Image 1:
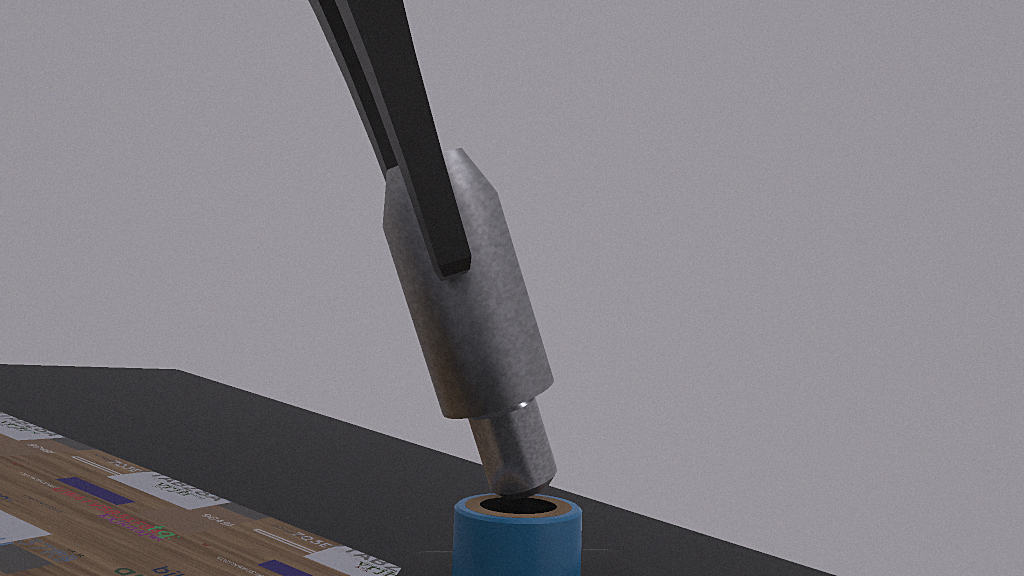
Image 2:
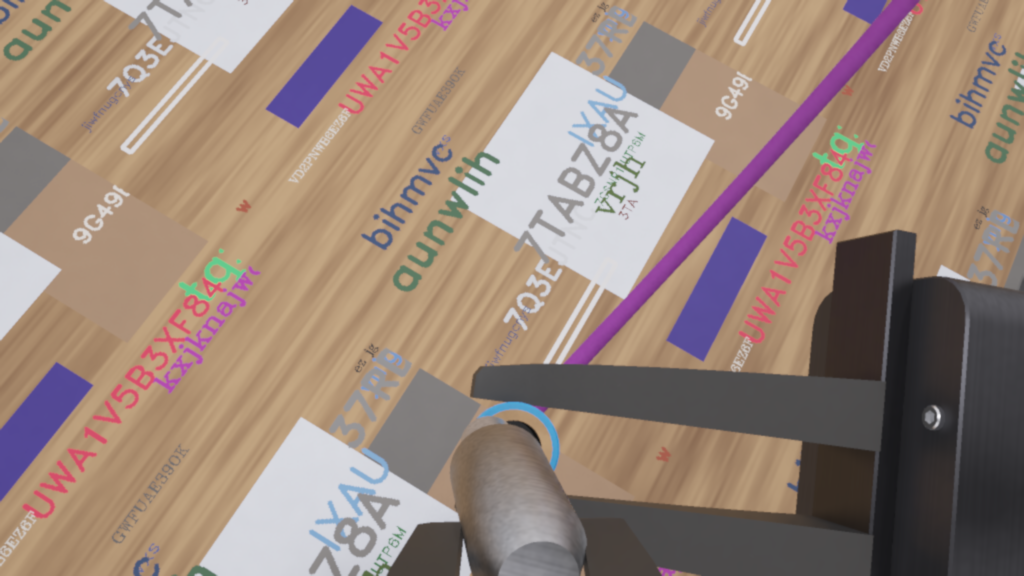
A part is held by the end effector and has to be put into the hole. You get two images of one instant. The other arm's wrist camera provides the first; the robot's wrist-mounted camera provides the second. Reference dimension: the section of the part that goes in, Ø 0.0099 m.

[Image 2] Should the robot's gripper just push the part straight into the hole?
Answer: Not yet. Tilt the part's back end 7° to the left and 20° toward the top of the picture, pivoting on its tip. Shift the part 5.0 mm to the right and 1.9 mm toward the bottom of the picture. Then guide it straight in.
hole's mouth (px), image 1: x=518, y=505
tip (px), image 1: x=526, y=488
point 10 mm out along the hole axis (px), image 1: x=520, y=431
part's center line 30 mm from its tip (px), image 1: x=464, y=287
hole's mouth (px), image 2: x=513, y=448
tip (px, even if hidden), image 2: x=486, y=438
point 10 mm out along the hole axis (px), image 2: x=516, y=451
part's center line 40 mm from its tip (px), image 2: x=526, y=547
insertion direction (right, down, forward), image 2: [-0.05, 0.15, 0.99]
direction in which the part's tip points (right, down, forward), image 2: [-0.17, -0.19, 0.97]
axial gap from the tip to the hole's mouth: 1.3 mm
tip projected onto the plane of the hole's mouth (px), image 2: x=486, y=438
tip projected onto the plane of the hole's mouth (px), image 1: x=526, y=497
